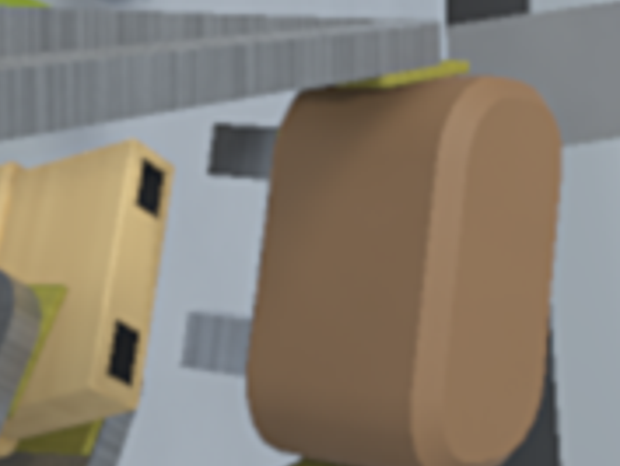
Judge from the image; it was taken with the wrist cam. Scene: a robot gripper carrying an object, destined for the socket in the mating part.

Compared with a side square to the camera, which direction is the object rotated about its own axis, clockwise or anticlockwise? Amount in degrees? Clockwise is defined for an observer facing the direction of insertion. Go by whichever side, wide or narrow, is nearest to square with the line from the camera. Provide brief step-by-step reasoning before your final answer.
Across its leading end, its midline runs from (189, 365) to (222, 123)
Square to the camera, that would run from (182, 365) to (229, 124)
So it's rolled about 5° anticlockwise
Answer: anticlockwise, 5 degrees
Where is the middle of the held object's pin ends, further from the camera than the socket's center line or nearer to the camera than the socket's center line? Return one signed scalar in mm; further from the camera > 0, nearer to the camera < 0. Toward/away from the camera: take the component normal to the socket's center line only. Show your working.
Leading end at (206, 242), socket at (137, 267)
Gap along the axis ≈ 12.4 mm
Pushed straight in, it lands at (116, 266)
Its miss has a component of 20.4 px nearer to the camera
Scale that way ≈ 5.3 px/mm
Offset = 20.4 / 5.3 = 3.8 mm
Answer: -3.8
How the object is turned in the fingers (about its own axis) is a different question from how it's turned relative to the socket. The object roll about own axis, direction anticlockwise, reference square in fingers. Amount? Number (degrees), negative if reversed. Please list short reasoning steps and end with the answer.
Across its leading end, its midline runs from (189, 365) to (222, 123)
Square in the fingers, that would run from (207, 360) to (204, 124)
So it's rolled about 11° clockwise
Answer: -11
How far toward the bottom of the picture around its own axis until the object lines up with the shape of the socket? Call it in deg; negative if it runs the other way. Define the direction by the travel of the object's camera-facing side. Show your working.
Across its leading end, its midline runs from (189, 365) to (222, 123)
Matched to the socket, that would run from (154, 358) to (253, 135)
So it's rolled about 23° toward the bottom of the picture
Answer: -23
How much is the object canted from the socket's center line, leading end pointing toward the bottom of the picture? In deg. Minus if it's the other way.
-16
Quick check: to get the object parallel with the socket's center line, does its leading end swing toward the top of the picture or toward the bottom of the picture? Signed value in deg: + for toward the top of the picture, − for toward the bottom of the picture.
-16
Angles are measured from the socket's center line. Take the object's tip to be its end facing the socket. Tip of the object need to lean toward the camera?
Yes
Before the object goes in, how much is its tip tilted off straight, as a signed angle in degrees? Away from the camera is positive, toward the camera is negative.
+12°
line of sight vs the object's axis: 47 degrees
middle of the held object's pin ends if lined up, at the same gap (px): (225, 243)
